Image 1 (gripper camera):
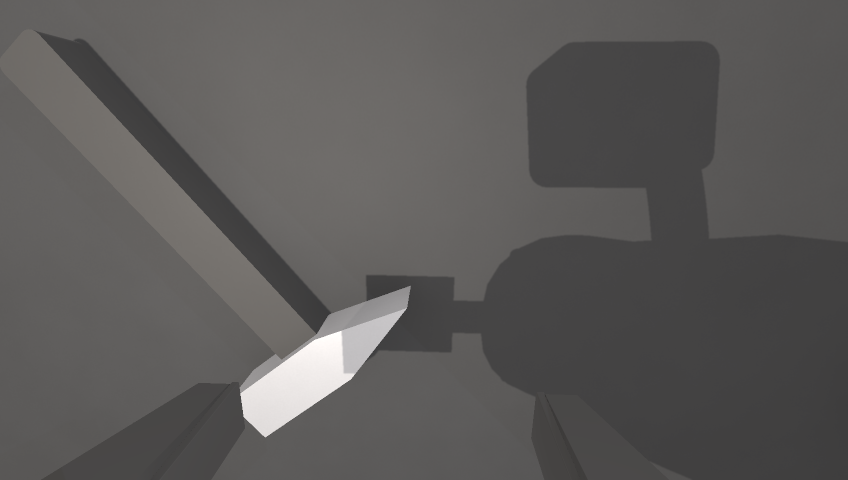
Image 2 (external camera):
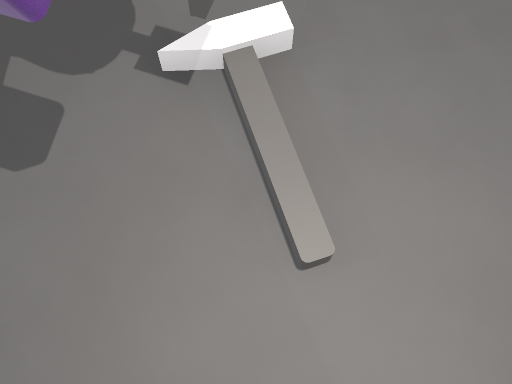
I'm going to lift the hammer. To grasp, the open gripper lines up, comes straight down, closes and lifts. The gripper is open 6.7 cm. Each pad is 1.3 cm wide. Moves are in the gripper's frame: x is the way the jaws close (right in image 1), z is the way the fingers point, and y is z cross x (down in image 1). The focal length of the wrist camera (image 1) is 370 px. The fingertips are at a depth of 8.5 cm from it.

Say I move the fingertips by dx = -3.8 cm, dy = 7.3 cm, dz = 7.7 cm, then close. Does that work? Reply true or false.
false

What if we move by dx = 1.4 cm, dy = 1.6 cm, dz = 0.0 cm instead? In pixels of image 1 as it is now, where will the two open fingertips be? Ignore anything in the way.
(308, 463) and (587, 473)

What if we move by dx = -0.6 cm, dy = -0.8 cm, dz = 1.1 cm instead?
(238, 346) and (502, 354)

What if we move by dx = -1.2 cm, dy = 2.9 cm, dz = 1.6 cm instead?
(241, 448) and (467, 456)

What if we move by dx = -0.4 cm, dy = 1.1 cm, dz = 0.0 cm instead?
(233, 442) and (513, 453)
